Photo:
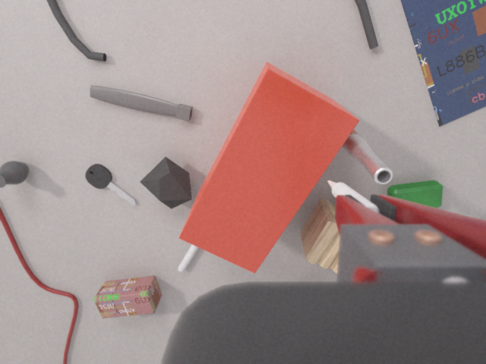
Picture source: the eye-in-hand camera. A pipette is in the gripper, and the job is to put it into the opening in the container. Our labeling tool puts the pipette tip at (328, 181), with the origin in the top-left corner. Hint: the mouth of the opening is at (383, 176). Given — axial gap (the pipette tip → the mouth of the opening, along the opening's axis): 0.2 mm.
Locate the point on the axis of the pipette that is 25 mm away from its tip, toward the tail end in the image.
(343, 193)
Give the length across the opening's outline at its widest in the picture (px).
14 px
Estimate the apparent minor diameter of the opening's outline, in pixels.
11 px
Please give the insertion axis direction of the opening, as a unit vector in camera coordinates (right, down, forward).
[0.06, -0.39, 0.92]
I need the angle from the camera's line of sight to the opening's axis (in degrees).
30 degrees
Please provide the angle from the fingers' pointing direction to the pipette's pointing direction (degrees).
0 degrees
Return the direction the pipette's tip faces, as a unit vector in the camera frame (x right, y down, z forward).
[0.00, -0.21, 0.98]
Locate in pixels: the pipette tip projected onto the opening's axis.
(384, 176)
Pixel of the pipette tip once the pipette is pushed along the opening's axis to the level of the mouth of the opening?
(328, 181)
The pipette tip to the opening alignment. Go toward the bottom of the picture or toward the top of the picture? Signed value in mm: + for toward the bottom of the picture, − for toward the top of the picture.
-3
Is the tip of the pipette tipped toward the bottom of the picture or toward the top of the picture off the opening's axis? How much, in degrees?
Down, 11 degrees
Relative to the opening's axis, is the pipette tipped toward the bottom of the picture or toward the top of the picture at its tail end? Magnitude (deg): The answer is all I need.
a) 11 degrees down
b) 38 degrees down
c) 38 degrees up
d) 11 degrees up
d
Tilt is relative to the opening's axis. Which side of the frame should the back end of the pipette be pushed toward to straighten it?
Left
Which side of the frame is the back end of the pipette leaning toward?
Right
